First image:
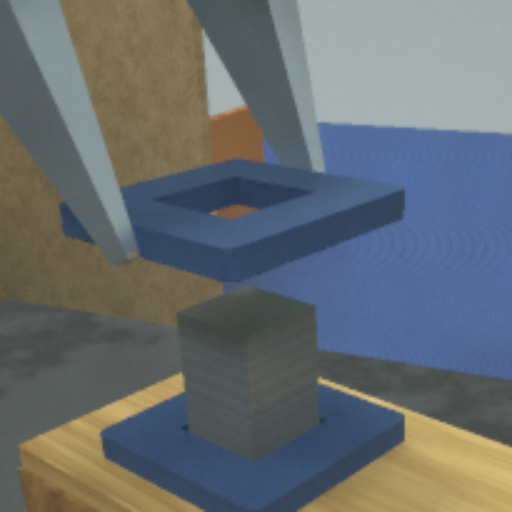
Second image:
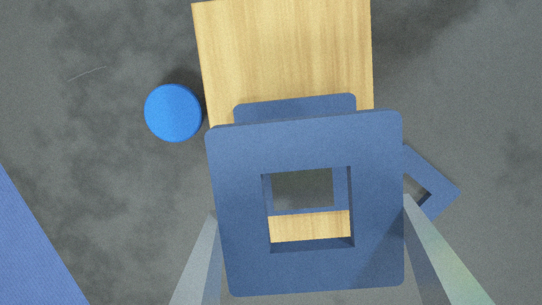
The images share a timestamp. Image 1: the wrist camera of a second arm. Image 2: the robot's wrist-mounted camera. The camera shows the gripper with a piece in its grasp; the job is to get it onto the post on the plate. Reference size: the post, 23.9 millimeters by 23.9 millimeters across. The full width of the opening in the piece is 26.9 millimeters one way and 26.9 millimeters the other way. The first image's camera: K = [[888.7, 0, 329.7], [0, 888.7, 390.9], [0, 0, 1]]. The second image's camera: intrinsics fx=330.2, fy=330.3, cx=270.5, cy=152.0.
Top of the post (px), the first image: (246, 308)
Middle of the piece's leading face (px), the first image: (235, 225)
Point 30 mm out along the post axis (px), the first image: (238, 185)
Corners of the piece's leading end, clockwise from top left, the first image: (58, 234), (238, 183), (408, 217), (231, 285)
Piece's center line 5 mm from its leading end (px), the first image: (234, 204)
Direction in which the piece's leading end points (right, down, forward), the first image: [0.03, 0.89, 0.45]
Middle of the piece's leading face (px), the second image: (307, 202)
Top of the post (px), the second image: (301, 180)
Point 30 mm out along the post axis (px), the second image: (306, 212)
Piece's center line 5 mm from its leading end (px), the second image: (308, 208)
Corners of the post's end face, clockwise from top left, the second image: (267, 153), (330, 147), (334, 206), (274, 211)
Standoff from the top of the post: 2.06 cm
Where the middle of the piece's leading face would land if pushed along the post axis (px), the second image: (303, 182)
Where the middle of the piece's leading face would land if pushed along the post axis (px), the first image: (241, 308)
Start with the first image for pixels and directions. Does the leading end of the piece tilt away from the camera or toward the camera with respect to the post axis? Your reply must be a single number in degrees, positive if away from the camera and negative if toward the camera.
0.0
